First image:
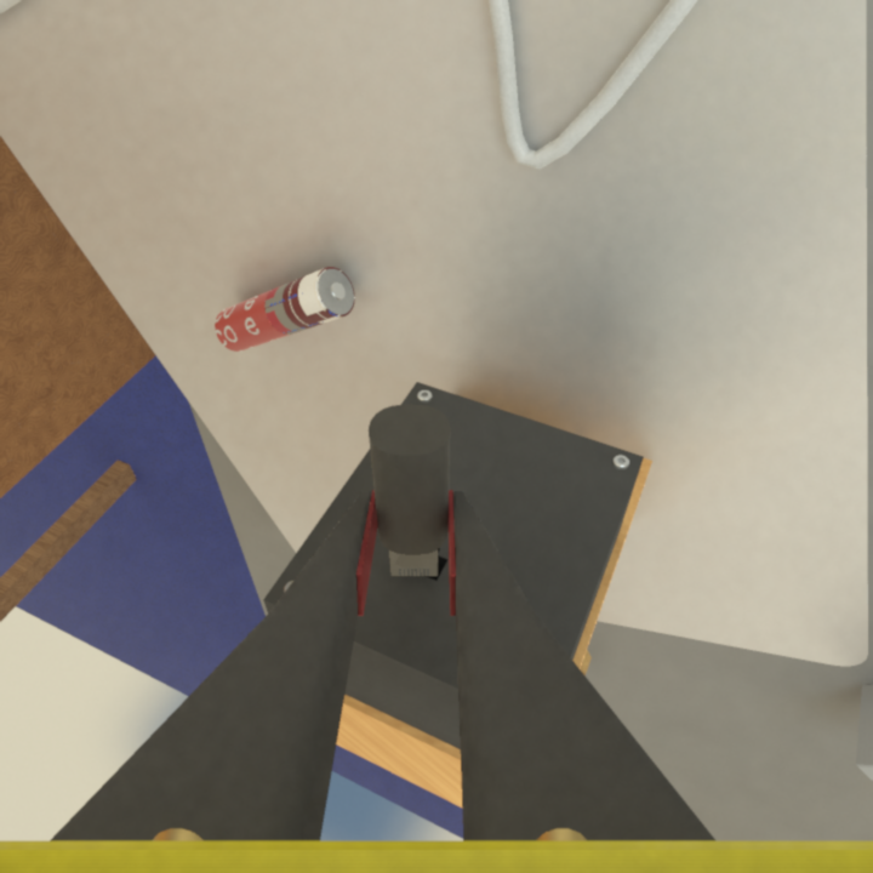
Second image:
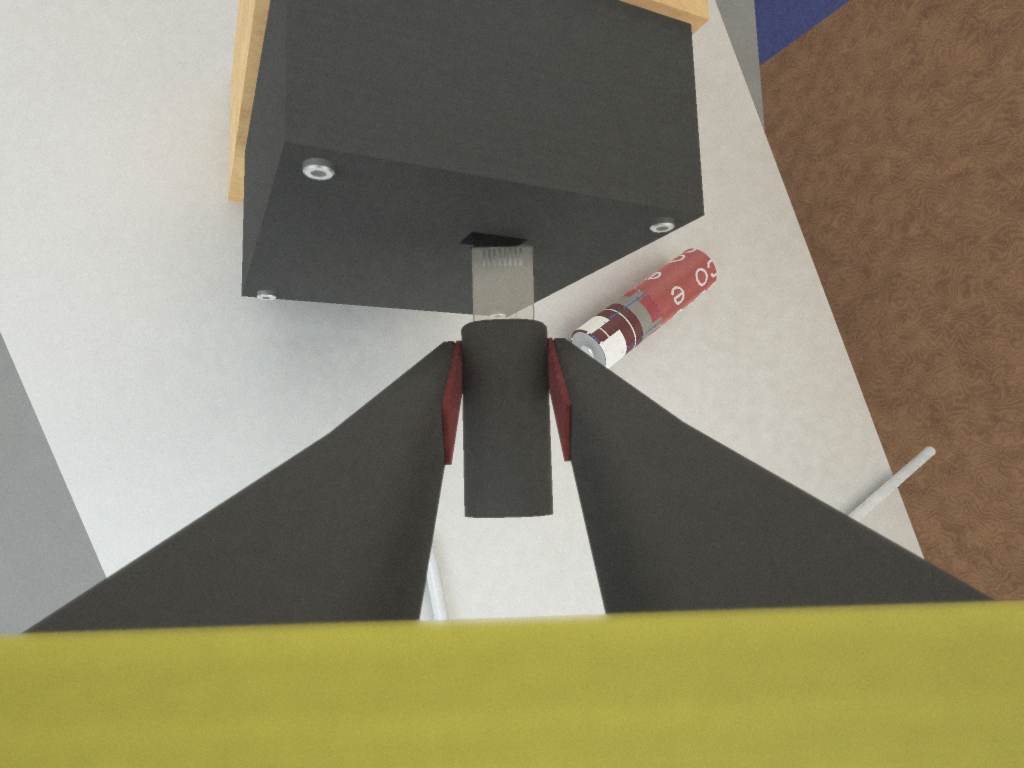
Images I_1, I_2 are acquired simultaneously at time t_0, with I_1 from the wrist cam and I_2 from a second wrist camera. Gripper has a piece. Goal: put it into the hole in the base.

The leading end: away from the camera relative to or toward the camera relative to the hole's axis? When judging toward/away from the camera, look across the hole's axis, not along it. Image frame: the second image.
Toward
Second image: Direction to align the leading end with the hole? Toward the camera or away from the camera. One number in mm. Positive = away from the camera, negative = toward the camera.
3.0
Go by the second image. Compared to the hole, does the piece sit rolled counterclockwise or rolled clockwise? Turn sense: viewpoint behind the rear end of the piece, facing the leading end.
Counterclockwise
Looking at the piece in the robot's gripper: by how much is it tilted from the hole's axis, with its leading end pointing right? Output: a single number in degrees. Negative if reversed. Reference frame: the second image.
0
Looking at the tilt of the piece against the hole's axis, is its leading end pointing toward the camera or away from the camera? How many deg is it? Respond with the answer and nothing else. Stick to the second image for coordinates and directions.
0 degrees
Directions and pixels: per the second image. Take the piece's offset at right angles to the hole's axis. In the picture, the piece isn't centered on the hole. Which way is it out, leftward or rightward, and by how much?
Rightward, 1.7 mm
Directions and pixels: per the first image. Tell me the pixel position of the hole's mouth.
[421, 561]
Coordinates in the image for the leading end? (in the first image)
[414, 565]
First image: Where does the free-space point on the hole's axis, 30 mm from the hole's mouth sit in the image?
[419, 491]
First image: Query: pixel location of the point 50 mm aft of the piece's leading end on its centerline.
[409, 432]
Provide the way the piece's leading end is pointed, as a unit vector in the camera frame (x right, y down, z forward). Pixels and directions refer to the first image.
[0.00, 0.68, 0.74]
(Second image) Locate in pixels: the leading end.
[502, 251]
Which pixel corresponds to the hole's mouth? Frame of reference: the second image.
[493, 241]
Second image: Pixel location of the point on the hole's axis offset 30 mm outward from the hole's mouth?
[497, 389]
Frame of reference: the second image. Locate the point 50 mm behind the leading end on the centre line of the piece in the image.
[508, 509]
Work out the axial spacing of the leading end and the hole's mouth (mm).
3.1 mm
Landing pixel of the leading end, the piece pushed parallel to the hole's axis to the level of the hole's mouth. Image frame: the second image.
[501, 236]
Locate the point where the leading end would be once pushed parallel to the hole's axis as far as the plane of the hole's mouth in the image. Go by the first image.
[414, 571]
